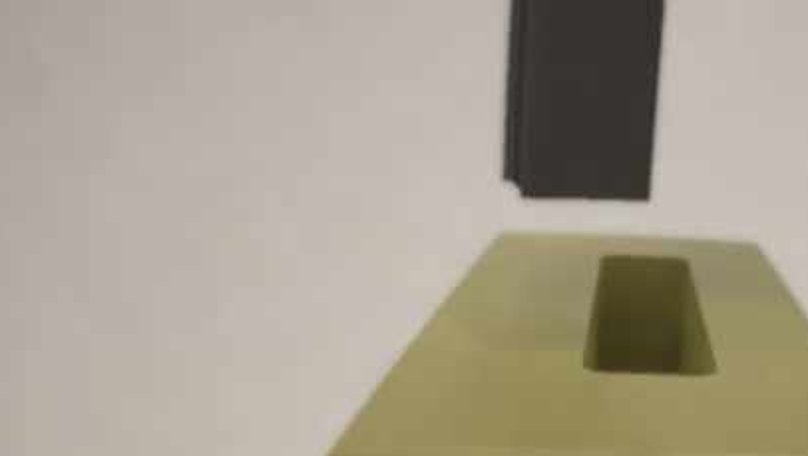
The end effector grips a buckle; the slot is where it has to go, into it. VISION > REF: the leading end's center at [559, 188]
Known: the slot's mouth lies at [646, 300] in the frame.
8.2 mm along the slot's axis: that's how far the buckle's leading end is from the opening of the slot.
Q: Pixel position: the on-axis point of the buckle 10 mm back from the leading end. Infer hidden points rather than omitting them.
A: [567, 40]
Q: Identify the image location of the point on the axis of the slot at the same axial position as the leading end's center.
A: [652, 187]
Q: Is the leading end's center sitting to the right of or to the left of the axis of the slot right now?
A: left
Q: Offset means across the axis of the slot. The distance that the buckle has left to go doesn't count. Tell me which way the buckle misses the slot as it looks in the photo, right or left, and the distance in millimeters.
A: Left, 6.3 millimeters
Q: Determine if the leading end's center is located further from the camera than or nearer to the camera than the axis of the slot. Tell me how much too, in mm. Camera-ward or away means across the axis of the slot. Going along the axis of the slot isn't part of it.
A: 2.7 mm nearer
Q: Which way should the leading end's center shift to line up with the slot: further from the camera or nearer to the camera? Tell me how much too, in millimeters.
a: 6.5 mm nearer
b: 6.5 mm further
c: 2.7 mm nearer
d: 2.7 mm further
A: d
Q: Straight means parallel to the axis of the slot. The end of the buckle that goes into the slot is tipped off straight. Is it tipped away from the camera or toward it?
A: toward
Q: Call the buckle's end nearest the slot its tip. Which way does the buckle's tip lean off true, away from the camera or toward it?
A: Toward
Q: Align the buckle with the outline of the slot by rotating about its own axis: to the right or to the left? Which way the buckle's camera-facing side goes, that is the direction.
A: left
